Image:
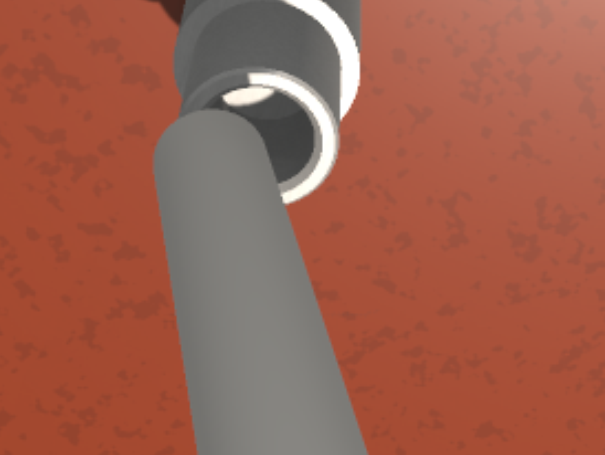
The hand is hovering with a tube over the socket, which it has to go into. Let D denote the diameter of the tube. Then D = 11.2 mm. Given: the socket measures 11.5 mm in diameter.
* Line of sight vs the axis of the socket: 30 deg
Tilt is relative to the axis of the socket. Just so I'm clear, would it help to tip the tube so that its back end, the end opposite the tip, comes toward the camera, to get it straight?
No
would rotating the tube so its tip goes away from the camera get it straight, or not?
no
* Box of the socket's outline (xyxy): [200, 91, 314, 190]
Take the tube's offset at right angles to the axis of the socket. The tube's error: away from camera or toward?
Away from the camera.
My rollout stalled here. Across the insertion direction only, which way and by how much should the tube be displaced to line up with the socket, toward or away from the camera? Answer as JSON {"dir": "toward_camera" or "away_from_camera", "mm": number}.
{"dir": "toward_camera", "mm": 1.7}
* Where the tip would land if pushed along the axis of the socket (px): x=212, y=149
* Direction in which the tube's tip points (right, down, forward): [-0.24, -0.43, 0.87]
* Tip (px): x=210, y=162
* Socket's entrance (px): x=257, y=141
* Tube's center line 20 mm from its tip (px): x=232, y=252
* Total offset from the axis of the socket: 4.6 mm
